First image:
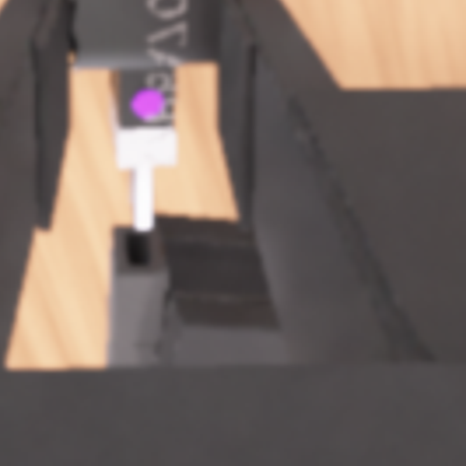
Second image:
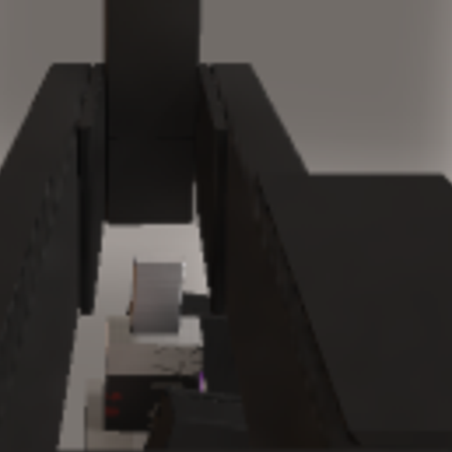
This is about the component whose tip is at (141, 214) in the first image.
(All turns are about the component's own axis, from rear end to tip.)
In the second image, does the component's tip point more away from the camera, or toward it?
Toward
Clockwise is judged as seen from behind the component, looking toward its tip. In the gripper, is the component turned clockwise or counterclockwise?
Counterclockwise
